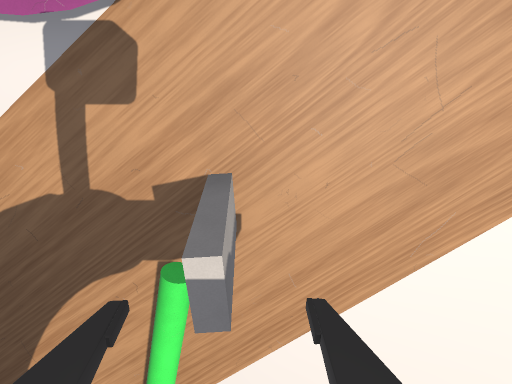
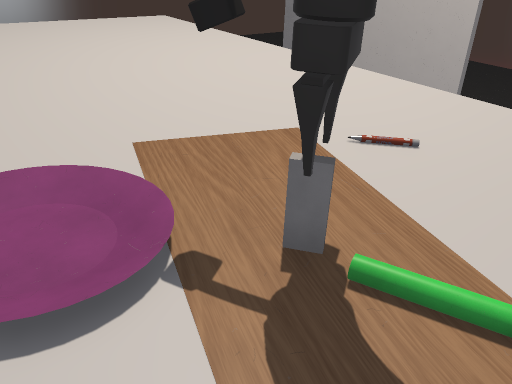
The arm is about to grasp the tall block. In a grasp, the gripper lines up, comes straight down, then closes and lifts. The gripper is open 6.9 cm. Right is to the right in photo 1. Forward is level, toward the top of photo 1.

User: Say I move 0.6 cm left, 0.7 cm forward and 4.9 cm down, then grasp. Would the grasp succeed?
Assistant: Yes

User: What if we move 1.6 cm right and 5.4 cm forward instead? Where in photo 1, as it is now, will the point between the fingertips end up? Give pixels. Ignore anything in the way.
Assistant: (261, 172)

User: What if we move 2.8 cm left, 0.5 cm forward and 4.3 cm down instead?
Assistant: (170, 235)

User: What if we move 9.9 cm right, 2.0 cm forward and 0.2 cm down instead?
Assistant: (476, 253)

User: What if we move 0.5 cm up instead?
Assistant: (217, 312)
